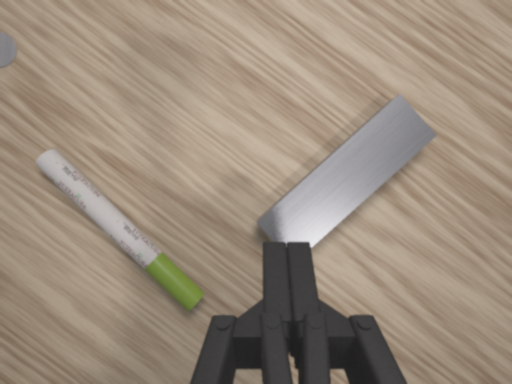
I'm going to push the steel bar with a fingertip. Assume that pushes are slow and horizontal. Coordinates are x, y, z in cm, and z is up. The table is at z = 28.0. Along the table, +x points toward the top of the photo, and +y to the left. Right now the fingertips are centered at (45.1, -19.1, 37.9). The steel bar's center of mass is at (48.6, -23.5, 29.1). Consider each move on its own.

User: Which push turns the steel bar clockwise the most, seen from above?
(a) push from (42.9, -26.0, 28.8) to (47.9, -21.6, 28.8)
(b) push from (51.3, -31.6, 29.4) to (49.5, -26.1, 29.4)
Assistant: (a)
